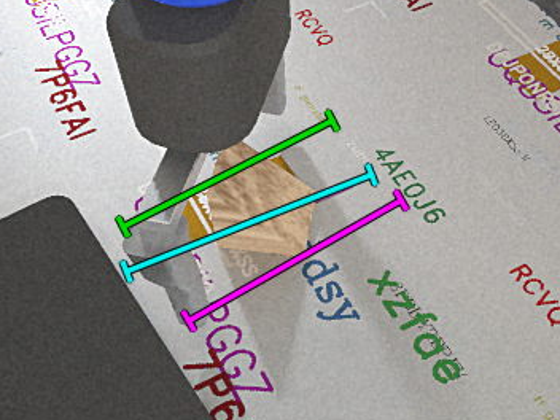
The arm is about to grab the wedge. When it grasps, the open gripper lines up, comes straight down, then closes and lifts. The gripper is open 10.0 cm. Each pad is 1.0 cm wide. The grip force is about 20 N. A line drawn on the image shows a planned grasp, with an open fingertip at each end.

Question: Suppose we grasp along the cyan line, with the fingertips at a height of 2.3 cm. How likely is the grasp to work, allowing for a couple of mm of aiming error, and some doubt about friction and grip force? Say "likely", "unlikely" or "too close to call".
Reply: unlikely
